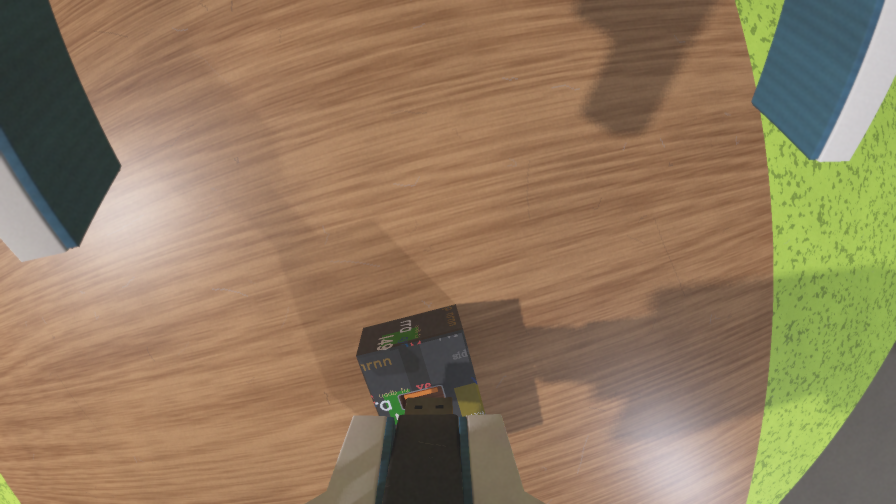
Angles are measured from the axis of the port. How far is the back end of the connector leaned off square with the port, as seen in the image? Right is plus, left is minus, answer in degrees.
-4°

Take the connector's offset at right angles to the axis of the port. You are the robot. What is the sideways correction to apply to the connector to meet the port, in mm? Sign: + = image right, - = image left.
-2.0 mm

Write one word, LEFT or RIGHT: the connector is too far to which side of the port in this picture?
RIGHT

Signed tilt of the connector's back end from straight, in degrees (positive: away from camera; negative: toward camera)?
-5°

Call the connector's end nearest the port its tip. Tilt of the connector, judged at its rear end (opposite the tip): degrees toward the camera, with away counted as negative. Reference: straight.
5°

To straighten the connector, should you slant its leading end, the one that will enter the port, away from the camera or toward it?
toward

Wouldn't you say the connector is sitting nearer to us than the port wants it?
Yes

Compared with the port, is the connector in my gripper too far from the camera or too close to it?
It's too close to the camera.

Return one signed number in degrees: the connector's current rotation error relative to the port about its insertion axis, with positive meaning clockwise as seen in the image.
13
